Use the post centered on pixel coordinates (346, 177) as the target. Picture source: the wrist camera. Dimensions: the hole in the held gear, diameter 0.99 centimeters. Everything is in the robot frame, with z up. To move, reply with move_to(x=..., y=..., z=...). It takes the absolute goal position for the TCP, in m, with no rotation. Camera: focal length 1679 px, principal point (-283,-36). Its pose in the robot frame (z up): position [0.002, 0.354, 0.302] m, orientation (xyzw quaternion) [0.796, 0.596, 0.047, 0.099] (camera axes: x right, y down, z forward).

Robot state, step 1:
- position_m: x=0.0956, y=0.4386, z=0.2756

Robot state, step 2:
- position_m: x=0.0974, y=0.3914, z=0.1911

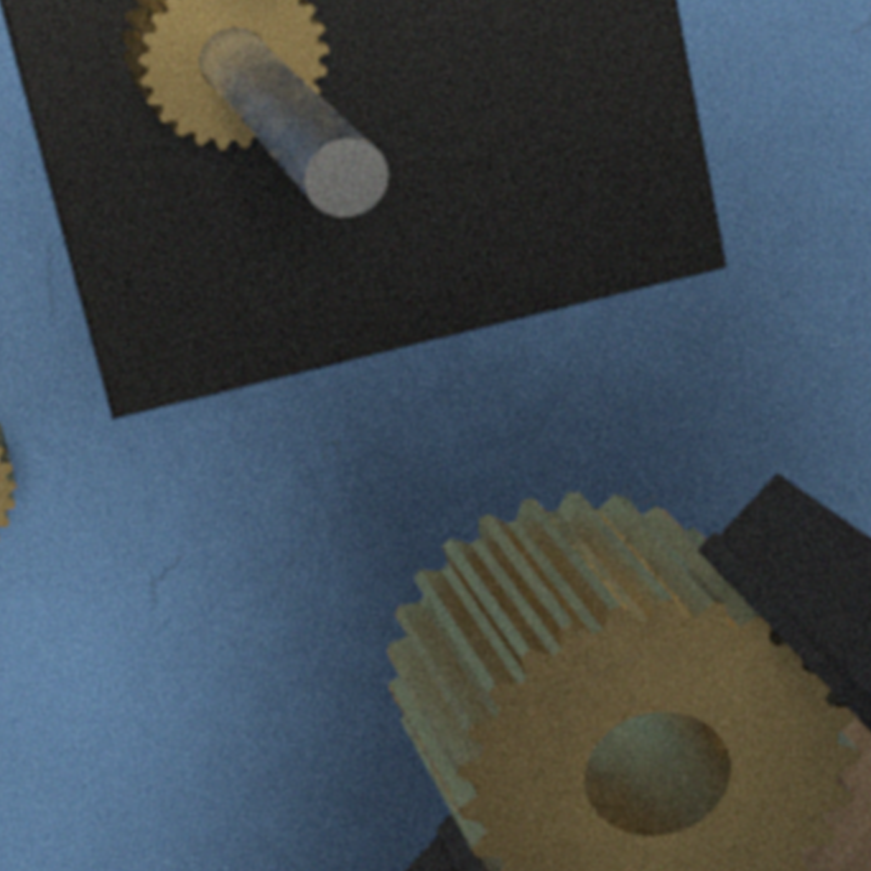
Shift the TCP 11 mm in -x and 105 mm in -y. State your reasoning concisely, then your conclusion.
Now at x=0.0974, y=0.3914, z=0.1911
Move by x=-0.0110, y=-0.1050, z=0.0000
x: 0.0974 - 0.0110 = 0.0864
y: 0.3914 - 0.1050 = 0.2864
z: 0.1911 + 0.0000 = 0.1911
Final answer: move_to(x=0.0864, y=0.2864, z=0.1911)
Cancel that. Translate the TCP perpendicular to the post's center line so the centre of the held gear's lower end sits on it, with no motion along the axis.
move_to(x=0.0858, y=0.3998, z=0.1911)
